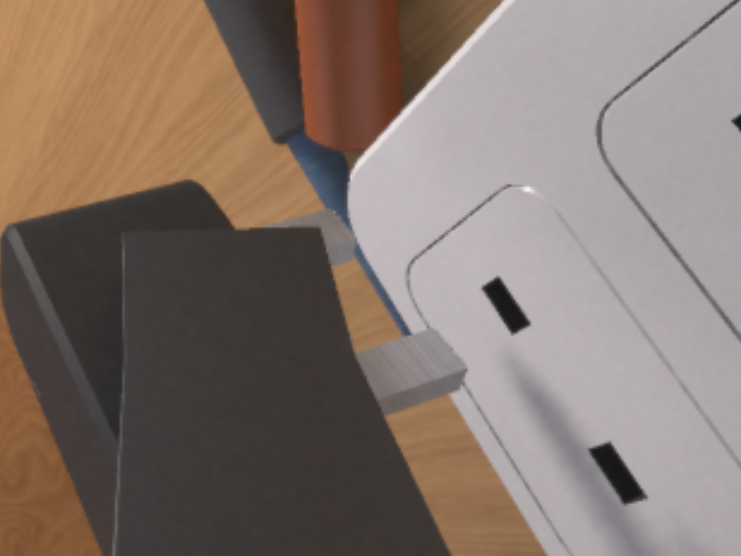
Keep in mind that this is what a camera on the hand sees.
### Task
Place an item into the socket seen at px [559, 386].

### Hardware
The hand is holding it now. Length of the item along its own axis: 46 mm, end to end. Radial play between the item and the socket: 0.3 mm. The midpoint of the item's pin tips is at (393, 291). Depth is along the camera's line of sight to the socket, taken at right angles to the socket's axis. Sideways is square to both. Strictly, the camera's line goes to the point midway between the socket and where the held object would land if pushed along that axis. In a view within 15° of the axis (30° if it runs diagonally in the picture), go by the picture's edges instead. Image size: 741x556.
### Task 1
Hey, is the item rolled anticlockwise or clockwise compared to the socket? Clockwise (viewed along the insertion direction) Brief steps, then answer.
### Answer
Across its tip, its midline runs from (331, 217) to (467, 378)
Matched to the socket, that would run from (343, 192) to (448, 400)
So it's rolled about 24° anticlockwise
Answer: anticlockwise

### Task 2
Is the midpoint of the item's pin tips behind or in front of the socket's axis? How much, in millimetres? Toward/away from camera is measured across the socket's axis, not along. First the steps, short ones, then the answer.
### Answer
Tip at (393, 291), socket at (559, 386)
Gap along the axis ≈ 13.4 mm
Pushed straight in, it lands at (472, 255)
Its miss has a component of 4.0 px away from the viewer
Scale that way ≈ 4.86 px/mm
Offset = 4.0 / 4.86 = 0.8 mm
Answer: behind, 0.8 mm

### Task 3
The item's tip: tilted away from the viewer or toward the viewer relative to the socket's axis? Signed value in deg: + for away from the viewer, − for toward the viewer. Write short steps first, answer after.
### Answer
Tip at (393, 291)
30 mm back along its center line: (183, 356)
If it were straight, that would be at (194, 381)
The difference has a component of 0.2 px away from the viewer
At about 3.12 px/mm, that's 0.2 / 3.12 = 0.1 mm
Its rear end leans asin(0.1 / 30) = 0° that way
Answer: 0

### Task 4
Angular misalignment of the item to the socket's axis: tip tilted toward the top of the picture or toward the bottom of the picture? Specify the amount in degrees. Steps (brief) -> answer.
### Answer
Tip at (393, 291)
30 mm back along its center line: (183, 356)
If it were straight, that would be at (194, 381)
The difference has a component of 27.2 px toward the top of the picture
At about 8.92 px/mm, that's 27.2 / 8.92 = 3.0 mm
Its rear end leans asin(3.0 / 30) = 6° that way, so its tip points toward the bottom of the picture
Answer: down, 6°

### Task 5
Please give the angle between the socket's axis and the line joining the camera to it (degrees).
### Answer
53°
